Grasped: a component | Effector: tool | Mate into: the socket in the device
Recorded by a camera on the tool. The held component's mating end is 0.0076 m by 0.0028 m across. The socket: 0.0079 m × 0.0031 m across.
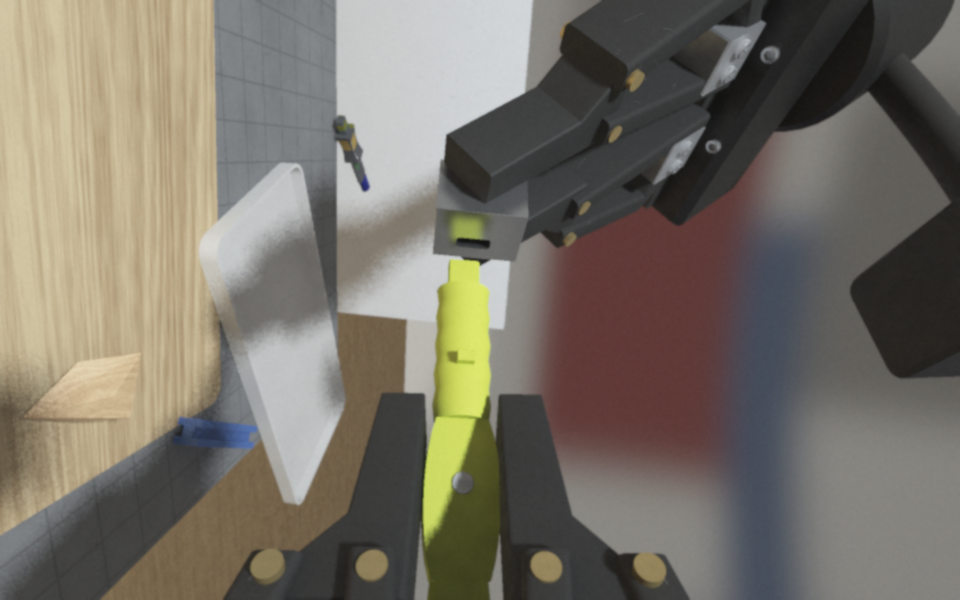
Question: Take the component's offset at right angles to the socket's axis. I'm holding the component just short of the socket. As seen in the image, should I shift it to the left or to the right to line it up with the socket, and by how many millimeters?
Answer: To the right, 2.1 mm
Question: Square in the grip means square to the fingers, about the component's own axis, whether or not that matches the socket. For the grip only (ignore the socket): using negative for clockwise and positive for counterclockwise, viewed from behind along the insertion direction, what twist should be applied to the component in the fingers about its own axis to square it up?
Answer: 7°
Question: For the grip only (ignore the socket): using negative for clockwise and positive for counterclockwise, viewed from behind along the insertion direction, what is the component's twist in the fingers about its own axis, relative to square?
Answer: -7°
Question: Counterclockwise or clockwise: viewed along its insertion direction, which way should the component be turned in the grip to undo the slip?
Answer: It should be turned counterclockwise in the grip.
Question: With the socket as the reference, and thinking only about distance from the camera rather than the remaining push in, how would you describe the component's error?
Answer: Further from the camera than the target
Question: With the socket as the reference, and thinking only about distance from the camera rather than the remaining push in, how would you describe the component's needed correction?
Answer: Closer to the camera
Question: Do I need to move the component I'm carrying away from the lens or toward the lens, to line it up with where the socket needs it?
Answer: I need to move it toward the lens.
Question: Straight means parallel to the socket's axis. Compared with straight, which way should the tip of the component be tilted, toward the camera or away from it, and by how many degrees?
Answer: Away from the camera, 2°
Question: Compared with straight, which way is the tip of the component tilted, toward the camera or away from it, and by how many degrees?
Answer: Toward the camera, 2°
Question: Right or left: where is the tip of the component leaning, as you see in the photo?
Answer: left
